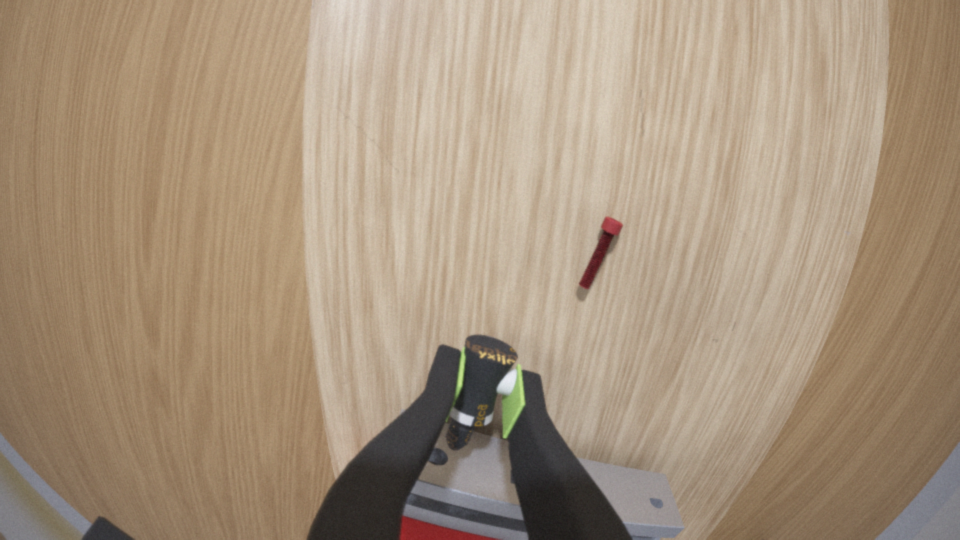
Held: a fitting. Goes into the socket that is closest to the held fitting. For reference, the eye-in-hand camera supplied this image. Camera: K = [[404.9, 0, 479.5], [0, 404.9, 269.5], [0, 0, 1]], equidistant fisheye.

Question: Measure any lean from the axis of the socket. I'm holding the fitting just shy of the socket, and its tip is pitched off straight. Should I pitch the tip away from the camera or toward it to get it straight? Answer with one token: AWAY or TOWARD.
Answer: AWAY
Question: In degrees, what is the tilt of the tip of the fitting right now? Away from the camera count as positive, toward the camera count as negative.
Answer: -5°
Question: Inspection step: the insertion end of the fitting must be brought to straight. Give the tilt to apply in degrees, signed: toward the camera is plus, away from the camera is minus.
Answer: -5°
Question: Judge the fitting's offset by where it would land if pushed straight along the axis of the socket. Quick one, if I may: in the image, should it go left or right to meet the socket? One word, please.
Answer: left
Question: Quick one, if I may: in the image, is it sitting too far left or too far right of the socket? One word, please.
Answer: right
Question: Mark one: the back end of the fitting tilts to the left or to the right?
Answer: left
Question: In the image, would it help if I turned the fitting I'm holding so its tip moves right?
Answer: No
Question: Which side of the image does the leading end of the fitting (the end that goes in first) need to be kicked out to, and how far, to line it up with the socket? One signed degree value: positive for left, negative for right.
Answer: 3°
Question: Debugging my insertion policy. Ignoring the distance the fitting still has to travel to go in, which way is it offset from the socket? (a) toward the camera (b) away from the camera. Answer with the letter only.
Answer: a
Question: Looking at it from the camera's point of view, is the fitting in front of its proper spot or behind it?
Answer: front
